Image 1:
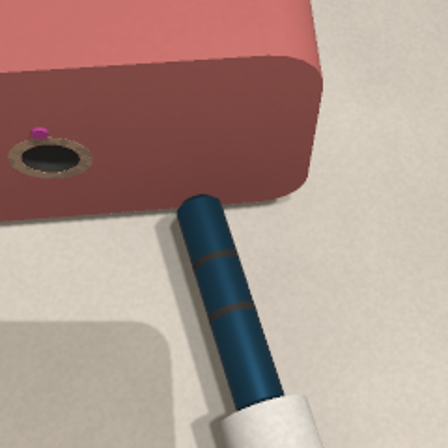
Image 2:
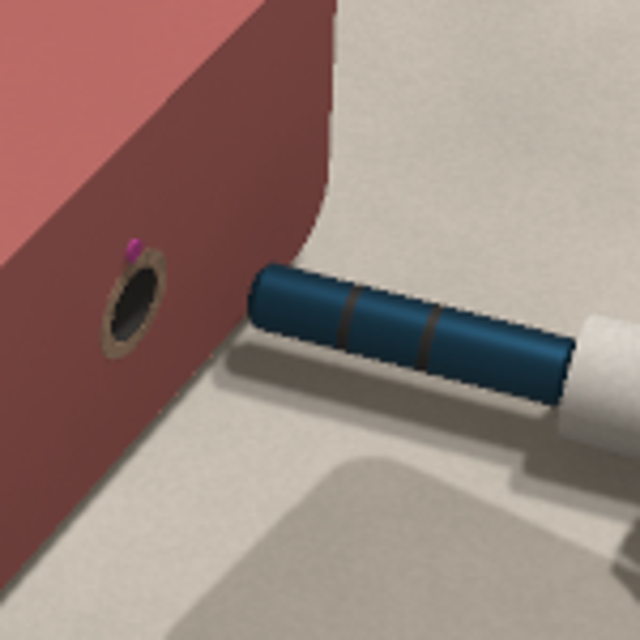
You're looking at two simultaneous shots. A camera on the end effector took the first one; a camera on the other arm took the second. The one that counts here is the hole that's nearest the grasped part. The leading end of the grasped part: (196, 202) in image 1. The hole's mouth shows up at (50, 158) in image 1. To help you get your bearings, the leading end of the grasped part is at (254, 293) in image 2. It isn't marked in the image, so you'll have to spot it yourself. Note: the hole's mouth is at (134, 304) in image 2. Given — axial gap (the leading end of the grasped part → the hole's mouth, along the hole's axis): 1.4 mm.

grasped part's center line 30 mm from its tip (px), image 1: (263, 411)
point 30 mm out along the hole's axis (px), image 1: (51, 400)
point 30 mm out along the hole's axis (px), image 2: (446, 445)
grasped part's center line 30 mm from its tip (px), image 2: (575, 375)
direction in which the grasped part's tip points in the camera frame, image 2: [-0.92, -0.27, 0.30]
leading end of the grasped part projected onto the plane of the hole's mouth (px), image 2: (242, 287)
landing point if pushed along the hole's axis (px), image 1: (195, 193)
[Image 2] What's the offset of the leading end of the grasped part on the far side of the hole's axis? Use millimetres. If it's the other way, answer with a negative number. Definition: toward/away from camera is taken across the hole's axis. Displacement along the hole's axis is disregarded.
21
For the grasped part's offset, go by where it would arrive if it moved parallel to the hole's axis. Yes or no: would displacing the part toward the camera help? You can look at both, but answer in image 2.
Yes
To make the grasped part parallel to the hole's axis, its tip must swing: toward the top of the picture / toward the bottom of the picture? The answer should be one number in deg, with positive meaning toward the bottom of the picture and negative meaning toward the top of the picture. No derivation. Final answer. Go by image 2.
-9.0
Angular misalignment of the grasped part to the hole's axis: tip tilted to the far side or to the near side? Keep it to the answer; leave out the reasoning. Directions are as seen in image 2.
near side
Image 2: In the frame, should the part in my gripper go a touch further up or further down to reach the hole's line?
down
